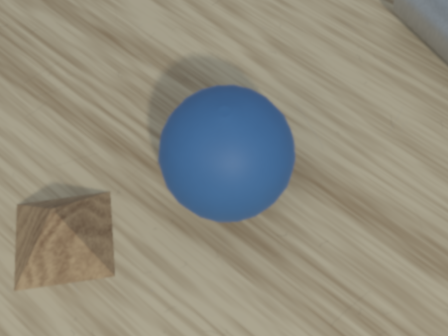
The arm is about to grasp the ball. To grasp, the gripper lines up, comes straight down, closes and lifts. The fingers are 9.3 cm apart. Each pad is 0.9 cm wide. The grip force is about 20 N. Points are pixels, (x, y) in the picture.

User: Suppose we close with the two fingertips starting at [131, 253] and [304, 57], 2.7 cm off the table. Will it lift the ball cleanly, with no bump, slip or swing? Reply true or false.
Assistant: true
